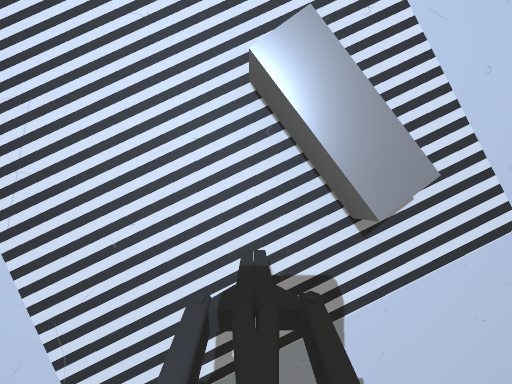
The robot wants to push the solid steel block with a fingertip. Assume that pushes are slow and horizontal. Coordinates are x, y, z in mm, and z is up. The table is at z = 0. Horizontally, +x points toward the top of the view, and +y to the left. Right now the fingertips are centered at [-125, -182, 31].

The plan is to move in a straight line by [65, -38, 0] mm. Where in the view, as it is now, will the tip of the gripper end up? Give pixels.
[334, 120]

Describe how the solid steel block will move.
It slides along with almost no turn.

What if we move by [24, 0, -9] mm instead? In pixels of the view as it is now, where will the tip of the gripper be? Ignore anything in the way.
[253, 206]

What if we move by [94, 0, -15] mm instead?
[253, 71]
